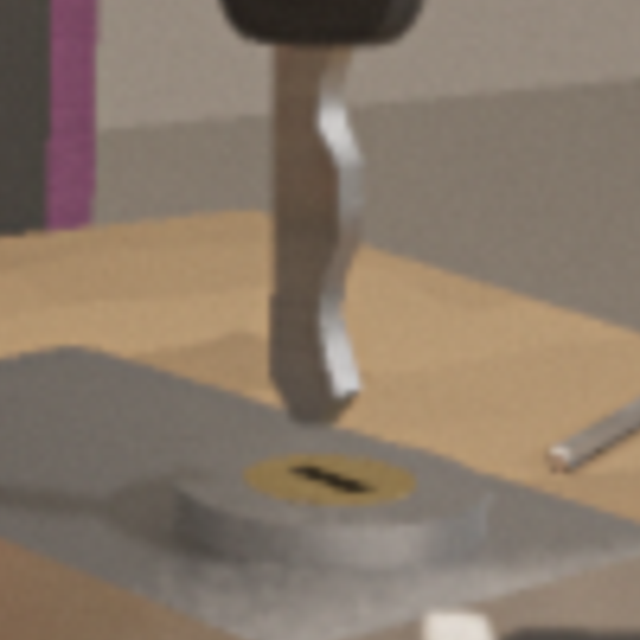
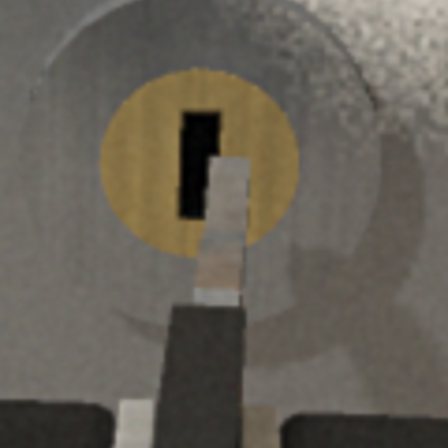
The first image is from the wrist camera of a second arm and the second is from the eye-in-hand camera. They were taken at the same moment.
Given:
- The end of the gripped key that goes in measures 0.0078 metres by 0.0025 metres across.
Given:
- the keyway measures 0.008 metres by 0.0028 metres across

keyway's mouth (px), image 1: [330, 479]
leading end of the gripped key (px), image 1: [315, 423]
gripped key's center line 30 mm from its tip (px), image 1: [317, 40]
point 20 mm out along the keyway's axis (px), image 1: [340, 234]
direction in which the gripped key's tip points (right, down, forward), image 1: [0.02, 0.98, 0.18]
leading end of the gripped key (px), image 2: [230, 188]
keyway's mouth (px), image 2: [199, 165]
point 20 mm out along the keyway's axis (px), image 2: [193, 280]
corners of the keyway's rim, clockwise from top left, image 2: [180, 109], [222, 110], [217, 220], [177, 219]
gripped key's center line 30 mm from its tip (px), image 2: [205, 437]
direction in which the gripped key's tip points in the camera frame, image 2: [0.10, -0.48, 0.87]
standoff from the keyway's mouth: 5.1 mm
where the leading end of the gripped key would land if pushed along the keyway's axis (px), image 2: [230, 162]
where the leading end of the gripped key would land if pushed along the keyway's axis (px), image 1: [313, 485]

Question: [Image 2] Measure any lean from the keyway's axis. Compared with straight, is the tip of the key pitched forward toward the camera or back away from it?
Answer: The tip is pitched forward toward the camera.

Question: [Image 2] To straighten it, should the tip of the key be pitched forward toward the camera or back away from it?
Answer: The tip should be pitched back away from the camera.

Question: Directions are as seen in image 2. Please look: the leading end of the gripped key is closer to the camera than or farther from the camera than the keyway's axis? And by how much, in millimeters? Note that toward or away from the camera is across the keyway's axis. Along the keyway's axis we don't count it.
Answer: closer, 0.3 mm

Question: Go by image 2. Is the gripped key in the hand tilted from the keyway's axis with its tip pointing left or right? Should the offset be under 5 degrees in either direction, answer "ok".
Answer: ok

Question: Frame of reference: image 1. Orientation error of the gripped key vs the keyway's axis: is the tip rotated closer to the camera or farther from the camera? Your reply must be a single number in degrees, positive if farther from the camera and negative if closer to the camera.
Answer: -5

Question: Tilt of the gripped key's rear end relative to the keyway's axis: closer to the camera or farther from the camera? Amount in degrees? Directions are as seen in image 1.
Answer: farther, 5 degrees
